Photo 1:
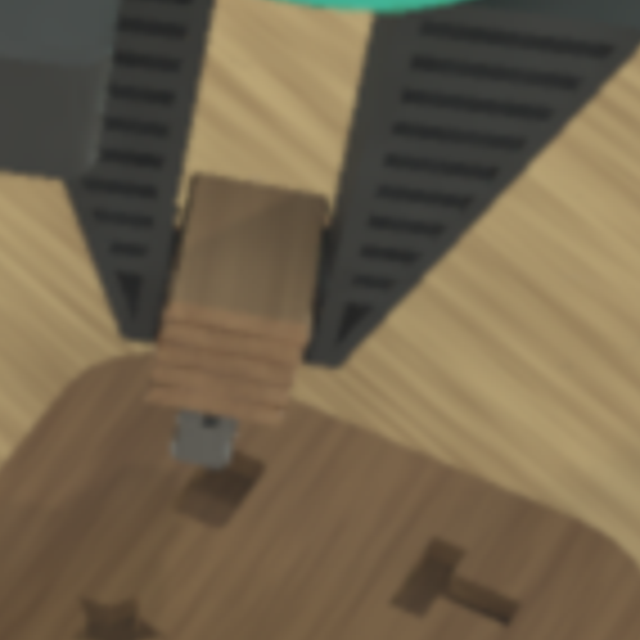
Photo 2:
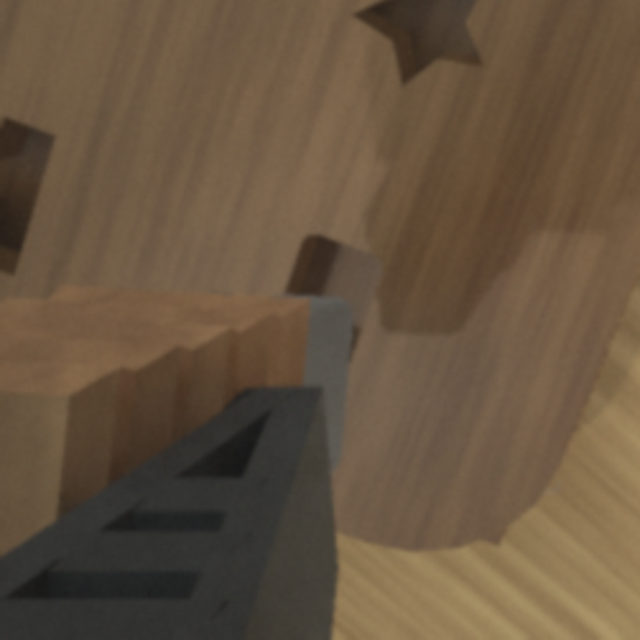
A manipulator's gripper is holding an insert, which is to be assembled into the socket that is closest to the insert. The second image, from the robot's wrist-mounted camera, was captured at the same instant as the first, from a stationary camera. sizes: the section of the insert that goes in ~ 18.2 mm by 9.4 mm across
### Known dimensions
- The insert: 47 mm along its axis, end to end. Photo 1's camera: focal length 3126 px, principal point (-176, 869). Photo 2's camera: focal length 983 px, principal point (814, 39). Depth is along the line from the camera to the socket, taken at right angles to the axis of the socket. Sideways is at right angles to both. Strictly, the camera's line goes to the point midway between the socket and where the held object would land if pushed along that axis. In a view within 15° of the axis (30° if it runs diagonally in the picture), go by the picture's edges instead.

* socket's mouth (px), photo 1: (219, 486)
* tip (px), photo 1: (205, 420)
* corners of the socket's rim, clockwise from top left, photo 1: (217, 441), (270, 464), (221, 531), (167, 508)
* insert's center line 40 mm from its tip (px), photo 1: (243, 274)
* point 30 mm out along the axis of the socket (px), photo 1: (248, 349)
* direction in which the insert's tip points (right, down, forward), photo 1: [-0.04, 0.42, 0.91]
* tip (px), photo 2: (305, 381)
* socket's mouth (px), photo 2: (322, 314)
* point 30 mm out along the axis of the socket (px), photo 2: (153, 463)
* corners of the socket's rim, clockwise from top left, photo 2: (306, 229), (386, 260), (337, 397), (258, 368)
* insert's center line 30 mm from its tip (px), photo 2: (93, 489)
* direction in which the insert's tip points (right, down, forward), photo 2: [0.02, 0.08, 1.00]
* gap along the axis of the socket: 1.24 cm
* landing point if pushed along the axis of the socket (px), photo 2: (359, 329)
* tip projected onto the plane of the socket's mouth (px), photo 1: (194, 475)

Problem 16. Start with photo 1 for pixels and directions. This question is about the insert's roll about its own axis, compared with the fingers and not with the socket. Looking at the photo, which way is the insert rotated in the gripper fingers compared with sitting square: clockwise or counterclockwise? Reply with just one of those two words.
clockwise

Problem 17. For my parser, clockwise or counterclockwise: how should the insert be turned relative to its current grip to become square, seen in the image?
counterclockwise

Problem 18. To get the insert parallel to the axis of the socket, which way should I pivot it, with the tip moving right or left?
right

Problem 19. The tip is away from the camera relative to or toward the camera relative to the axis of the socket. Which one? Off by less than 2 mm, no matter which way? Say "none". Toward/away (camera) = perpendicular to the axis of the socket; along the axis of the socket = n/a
none

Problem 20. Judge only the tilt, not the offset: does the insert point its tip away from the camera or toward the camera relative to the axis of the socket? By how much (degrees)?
away, 13 deg

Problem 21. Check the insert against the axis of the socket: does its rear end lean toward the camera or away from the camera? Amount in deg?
toward, 13 deg

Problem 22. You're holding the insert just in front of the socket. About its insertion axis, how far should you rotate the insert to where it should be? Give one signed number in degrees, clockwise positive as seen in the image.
+20°

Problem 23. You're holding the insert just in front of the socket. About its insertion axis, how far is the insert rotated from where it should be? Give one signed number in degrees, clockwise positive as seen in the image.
-20°

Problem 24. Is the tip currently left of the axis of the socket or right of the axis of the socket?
left

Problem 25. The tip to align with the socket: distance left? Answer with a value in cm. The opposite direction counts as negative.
-0.44

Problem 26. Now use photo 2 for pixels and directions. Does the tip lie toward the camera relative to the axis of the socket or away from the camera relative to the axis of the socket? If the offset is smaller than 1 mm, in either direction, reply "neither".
toward

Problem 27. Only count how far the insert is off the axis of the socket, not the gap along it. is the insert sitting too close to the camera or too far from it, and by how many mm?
too close to the camera, 1.9 mm
